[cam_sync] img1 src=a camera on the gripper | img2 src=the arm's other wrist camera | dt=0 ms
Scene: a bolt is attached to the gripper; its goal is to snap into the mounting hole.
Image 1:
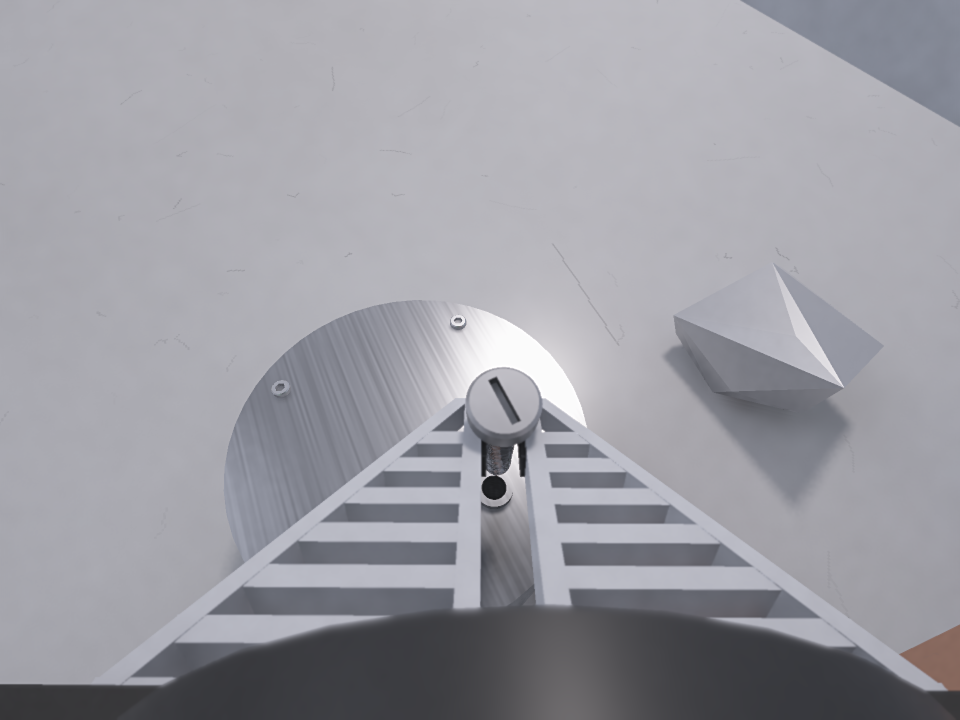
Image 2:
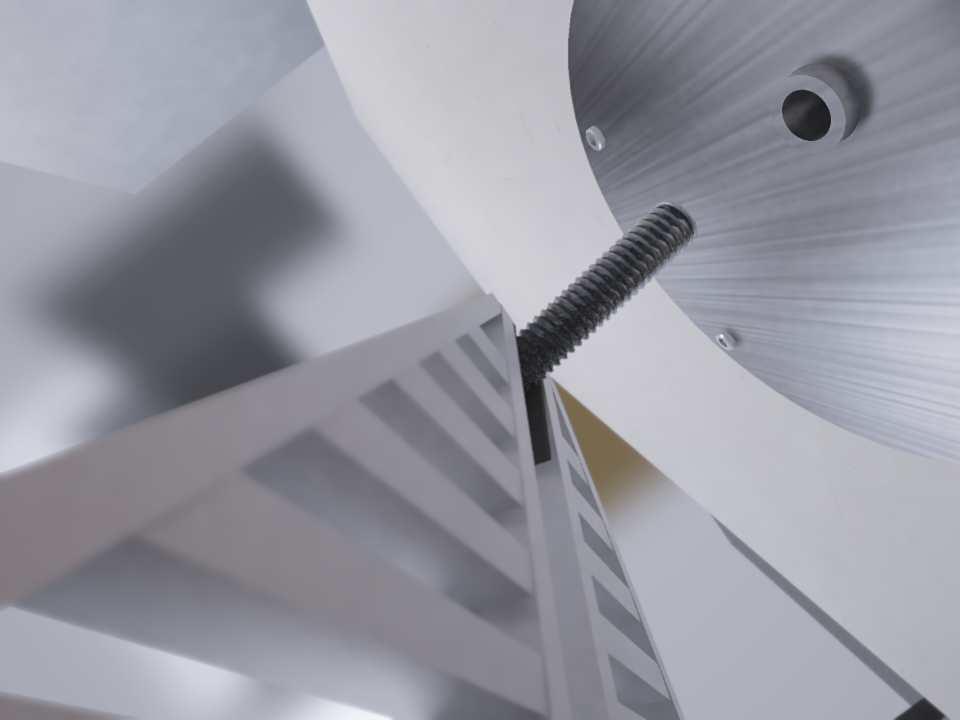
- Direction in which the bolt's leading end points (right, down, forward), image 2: [0.74, -0.67, 0.08]
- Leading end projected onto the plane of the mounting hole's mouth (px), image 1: (494, 491)
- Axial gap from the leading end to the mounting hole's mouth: 19.2 mm
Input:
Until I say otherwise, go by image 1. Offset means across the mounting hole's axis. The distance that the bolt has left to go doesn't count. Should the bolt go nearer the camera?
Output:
No
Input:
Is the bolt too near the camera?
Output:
Yes
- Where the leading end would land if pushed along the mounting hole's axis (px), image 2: (814, 116)
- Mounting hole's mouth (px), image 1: (494, 487)
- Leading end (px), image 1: (496, 462)
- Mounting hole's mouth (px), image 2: (805, 116)
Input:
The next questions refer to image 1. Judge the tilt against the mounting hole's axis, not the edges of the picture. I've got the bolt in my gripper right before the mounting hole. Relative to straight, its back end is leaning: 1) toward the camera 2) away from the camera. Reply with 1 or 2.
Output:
1
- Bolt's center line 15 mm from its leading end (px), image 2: (582, 308)
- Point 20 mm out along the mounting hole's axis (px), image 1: (496, 455)
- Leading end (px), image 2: (677, 220)
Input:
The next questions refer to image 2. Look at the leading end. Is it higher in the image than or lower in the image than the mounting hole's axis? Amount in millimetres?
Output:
0.6 mm lower
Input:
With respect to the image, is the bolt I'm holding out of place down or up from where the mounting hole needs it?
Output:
down
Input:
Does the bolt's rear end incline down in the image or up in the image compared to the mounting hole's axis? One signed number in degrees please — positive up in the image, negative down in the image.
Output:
-5
